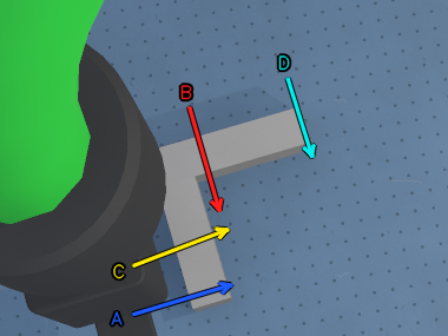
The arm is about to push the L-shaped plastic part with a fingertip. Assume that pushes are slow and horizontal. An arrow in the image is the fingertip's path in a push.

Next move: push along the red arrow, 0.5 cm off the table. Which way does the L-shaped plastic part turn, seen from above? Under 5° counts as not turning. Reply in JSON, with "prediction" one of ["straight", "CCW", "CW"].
{"prediction": "straight"}
